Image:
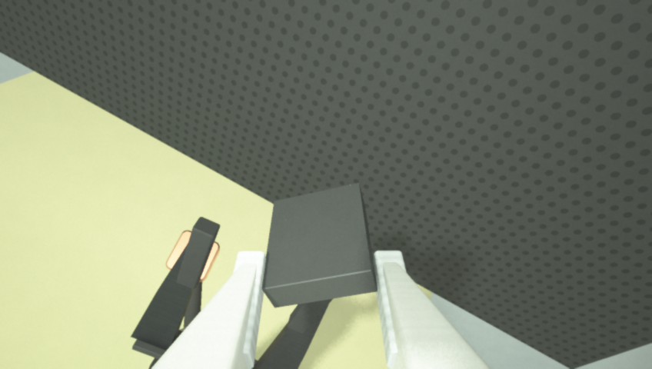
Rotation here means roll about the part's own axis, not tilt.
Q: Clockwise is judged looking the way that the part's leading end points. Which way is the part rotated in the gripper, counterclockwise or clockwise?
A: counterclockwise
